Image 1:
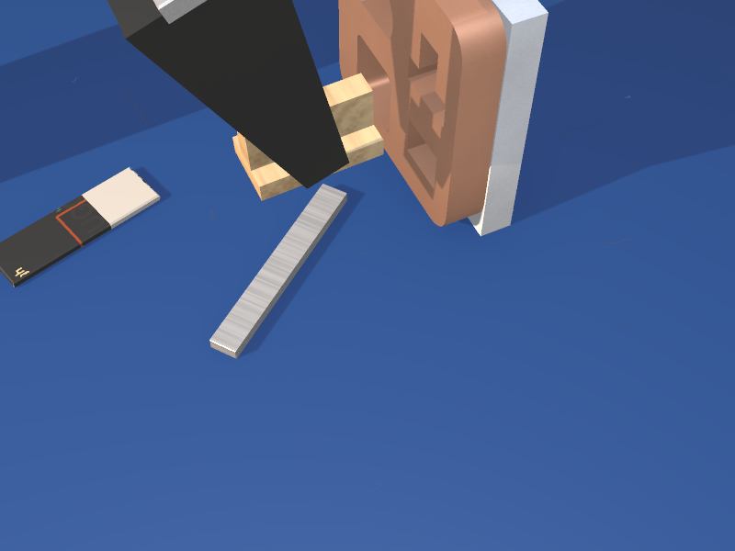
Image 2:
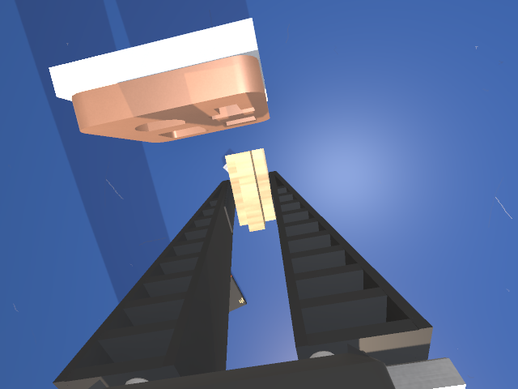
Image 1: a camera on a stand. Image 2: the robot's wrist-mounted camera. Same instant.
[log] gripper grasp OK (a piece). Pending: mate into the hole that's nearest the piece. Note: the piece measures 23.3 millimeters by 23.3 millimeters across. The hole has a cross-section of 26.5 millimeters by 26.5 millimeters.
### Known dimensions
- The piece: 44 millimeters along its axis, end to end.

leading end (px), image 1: (367,106)
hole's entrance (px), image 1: (427,73)
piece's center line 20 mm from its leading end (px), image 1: (312,127)
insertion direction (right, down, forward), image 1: [0.90, -0.34, 0.27]
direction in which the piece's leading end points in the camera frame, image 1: [0.90, -0.37, 0.22]
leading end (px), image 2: (243,152)
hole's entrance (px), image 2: (229,111)
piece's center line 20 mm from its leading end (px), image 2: (250,186)
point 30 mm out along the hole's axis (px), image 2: (240,164)
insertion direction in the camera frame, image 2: [-0.19, -0.98, -0.11]
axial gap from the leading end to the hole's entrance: 23.3 mm
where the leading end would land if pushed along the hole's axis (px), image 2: (235,111)
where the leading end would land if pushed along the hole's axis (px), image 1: (430,86)
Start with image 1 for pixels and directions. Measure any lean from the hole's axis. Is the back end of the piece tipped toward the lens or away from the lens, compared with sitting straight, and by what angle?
Away from the lens, 2°
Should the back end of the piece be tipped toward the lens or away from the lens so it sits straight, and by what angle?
Toward the lens, 2°
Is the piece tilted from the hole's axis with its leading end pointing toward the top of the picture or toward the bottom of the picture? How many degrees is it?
2° up
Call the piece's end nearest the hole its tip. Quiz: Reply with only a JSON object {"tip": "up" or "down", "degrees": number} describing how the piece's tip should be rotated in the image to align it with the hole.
{"tip": "down", "degrees": 2}
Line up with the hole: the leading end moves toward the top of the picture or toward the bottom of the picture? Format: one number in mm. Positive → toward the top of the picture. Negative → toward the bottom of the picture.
4.2
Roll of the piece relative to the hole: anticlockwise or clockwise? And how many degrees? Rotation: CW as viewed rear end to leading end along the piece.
2° clockwise
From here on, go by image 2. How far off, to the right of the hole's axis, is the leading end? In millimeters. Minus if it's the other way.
3.2
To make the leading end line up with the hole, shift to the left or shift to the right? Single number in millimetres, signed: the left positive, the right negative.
3.2
